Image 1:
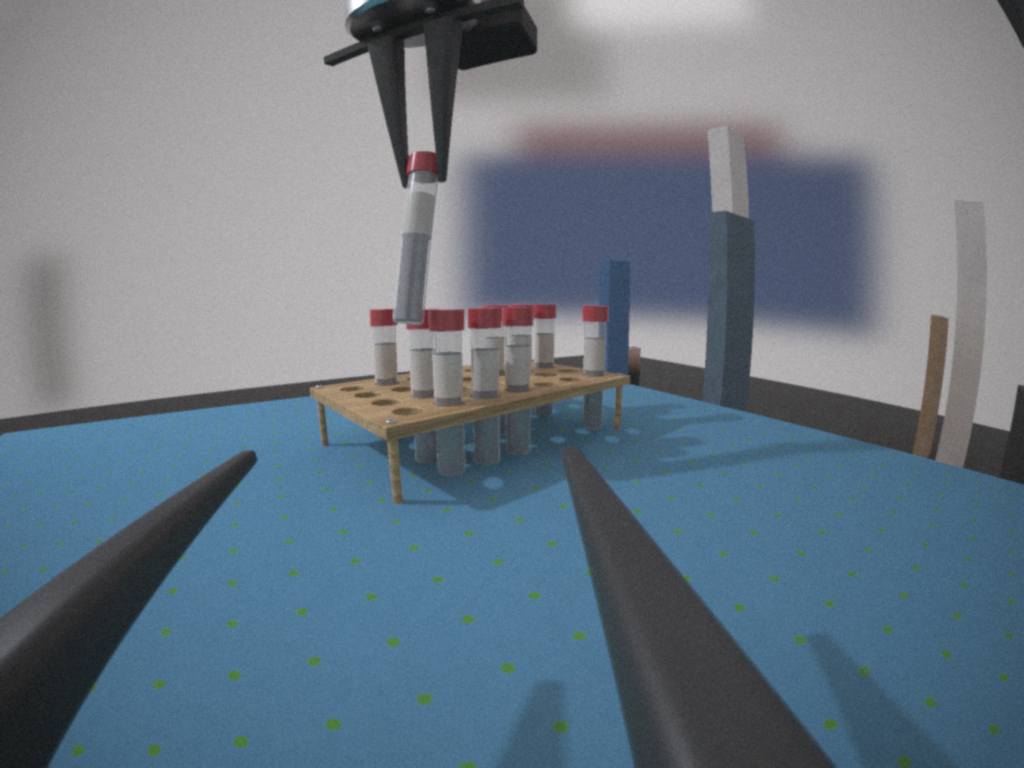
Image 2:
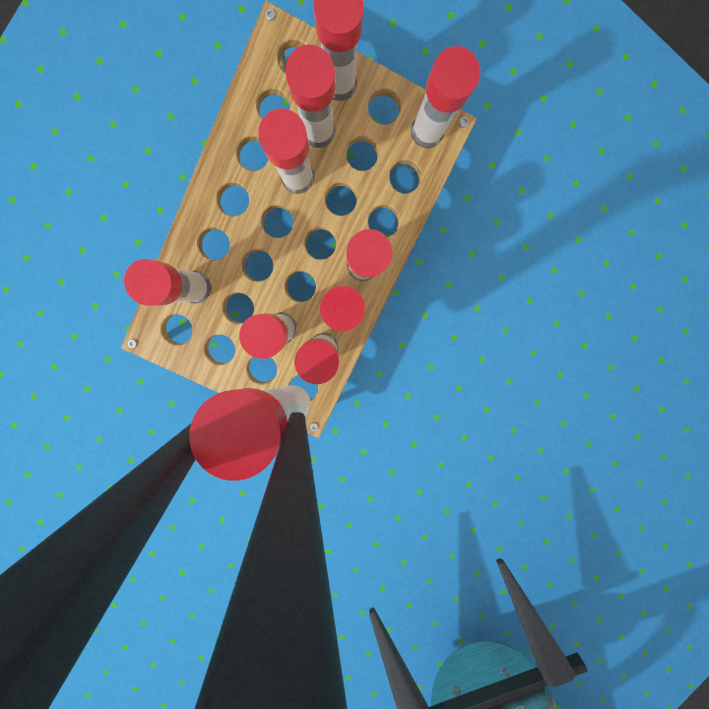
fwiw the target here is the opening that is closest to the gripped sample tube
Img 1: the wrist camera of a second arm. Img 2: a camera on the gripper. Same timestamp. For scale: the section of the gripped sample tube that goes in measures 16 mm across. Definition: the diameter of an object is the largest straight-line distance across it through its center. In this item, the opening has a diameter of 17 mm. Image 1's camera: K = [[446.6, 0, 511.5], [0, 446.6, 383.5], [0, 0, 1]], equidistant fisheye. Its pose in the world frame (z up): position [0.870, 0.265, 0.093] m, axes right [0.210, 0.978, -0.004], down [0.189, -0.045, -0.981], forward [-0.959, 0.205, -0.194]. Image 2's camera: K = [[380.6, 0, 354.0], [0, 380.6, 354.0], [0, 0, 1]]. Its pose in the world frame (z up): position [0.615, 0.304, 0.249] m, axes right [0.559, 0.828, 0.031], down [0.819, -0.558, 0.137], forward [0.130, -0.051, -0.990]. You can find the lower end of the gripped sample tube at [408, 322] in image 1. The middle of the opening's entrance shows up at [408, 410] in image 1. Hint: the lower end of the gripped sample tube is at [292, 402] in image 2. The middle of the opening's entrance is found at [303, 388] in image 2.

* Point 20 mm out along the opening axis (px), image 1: [406, 372]
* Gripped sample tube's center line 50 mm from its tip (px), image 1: [417, 229]
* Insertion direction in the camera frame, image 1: [0.00, 0.98, 0.19]
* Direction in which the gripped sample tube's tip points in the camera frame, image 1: [-0.06, 1.00, 0.02]
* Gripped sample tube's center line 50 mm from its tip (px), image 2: [272, 414]
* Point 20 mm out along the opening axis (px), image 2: [299, 397]
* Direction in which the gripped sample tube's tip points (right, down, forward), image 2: [-0.03, 0.05, 1.00]
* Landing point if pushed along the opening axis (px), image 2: [302, 382]
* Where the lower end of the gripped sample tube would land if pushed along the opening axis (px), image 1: [411, 409]

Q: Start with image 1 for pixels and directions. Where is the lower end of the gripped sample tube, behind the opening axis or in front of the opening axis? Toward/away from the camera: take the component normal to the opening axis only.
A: Behind

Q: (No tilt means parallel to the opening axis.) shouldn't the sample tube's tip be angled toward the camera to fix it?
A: no

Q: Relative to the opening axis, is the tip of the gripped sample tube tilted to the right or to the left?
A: Left

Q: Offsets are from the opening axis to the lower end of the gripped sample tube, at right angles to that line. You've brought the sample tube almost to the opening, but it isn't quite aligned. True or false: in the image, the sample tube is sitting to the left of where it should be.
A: False

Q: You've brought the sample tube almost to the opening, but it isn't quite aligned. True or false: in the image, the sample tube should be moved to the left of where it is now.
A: True
